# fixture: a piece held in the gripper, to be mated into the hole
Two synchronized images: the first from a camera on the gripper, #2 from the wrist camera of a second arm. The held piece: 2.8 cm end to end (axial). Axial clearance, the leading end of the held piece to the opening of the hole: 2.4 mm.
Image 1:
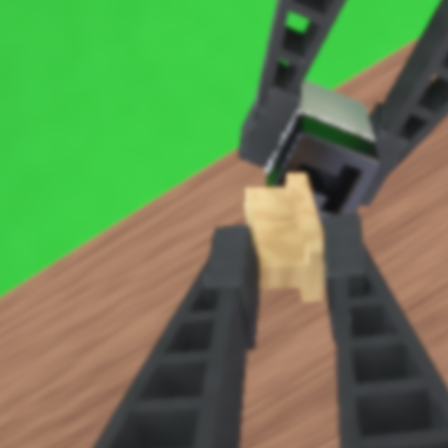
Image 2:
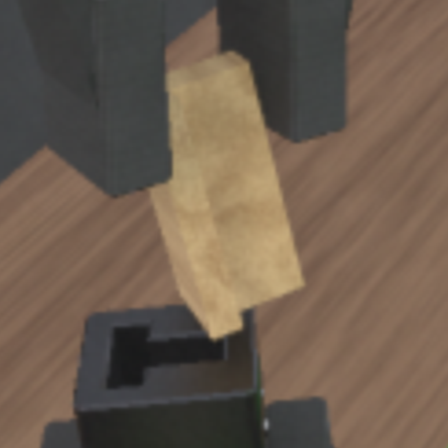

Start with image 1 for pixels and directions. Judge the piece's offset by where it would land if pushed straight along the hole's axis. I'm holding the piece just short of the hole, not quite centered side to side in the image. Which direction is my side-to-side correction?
Rightward.
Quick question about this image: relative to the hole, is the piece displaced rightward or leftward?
It's displaced leftward.
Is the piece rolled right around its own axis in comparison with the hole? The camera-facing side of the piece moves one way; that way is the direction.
No
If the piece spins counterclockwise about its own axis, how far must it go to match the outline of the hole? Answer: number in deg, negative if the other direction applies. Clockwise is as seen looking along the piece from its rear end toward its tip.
-19
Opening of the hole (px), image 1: (323, 185)
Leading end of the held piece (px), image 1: (273, 197)
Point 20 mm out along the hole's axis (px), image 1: (329, 233)
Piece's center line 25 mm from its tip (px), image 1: (290, 268)
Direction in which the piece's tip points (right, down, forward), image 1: [-0.22, -0.50, 0.84]
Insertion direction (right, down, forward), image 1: [-0.11, -0.44, 0.89]
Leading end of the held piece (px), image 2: (246, 296)
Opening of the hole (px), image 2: (166, 349)
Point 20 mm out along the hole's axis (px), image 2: (142, 190)
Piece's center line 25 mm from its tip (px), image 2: (192, 99)
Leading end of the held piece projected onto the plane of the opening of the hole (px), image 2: (248, 314)
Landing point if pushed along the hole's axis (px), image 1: (273, 192)
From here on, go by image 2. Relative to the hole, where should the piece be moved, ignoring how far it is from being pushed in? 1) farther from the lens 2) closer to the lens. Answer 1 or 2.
2
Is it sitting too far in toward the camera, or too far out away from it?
Too far out away from it
